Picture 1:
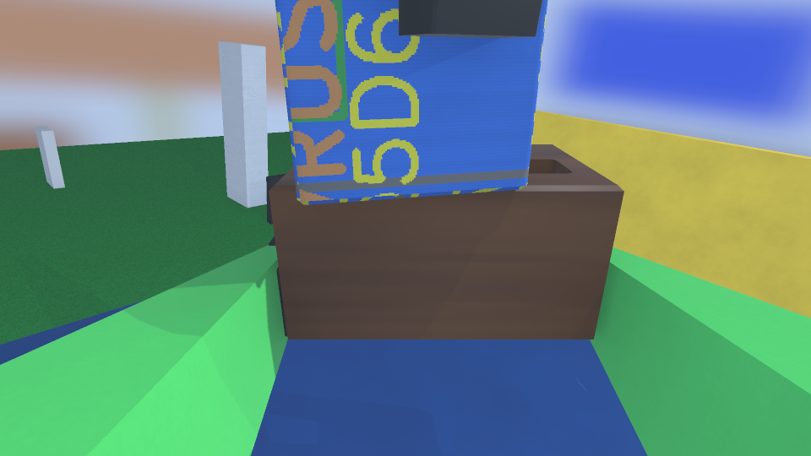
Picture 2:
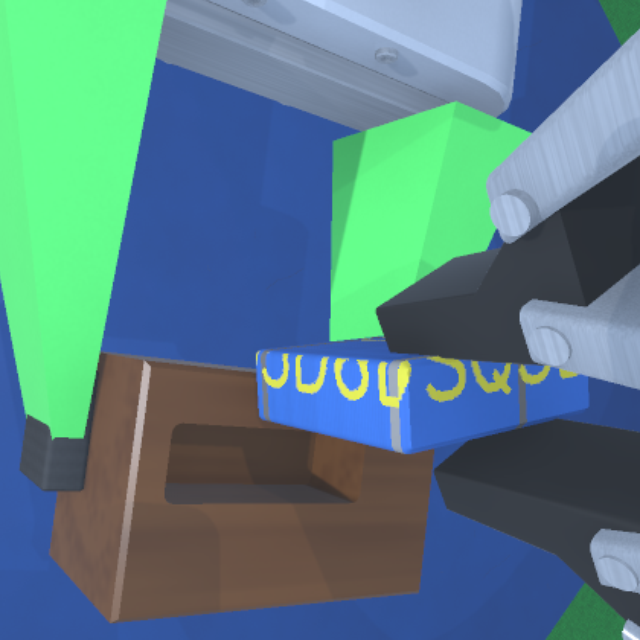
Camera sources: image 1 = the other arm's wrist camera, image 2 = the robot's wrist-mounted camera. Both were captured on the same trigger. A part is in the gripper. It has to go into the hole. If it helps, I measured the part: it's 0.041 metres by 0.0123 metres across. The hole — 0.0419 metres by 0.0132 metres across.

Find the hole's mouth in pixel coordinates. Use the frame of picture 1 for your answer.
[471, 165]
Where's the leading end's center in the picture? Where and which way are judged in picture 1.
[411, 187]
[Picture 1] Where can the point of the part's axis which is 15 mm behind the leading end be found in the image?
[411, 104]
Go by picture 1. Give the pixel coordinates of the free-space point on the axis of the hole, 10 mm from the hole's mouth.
[473, 120]
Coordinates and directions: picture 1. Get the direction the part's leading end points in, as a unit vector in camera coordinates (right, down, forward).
[0.01, 0.92, 0.39]
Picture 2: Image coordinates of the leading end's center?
[345, 372]
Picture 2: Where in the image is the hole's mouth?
[273, 466]
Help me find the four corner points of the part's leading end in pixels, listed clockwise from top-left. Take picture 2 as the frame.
[257, 354], [418, 335], [420, 387], [260, 414]
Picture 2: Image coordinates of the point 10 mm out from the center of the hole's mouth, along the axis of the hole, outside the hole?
[308, 478]
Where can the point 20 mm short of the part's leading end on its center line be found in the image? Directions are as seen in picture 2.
[426, 381]
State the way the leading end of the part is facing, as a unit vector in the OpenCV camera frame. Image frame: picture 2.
[-0.51, -0.01, 0.86]
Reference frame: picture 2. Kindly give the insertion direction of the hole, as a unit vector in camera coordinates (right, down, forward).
[-0.51, -0.02, 0.86]
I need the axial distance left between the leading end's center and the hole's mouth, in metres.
0.000 m
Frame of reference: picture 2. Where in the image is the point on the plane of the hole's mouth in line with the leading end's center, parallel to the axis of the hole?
[344, 372]
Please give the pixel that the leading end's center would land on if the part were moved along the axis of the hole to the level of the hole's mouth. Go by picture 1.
[411, 189]
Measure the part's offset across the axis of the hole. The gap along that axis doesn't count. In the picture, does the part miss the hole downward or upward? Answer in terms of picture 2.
It misses upward in the picture.
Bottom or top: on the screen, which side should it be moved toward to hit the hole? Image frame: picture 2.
bottom
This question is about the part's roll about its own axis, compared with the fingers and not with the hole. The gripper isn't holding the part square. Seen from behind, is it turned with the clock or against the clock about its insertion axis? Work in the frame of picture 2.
It's turned with the clock.
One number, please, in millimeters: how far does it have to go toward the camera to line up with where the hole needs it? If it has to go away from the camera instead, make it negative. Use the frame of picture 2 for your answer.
+11 mm
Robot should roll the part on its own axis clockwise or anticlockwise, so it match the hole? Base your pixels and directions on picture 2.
clockwise
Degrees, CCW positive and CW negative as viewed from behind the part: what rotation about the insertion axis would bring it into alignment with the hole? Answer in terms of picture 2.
-12°
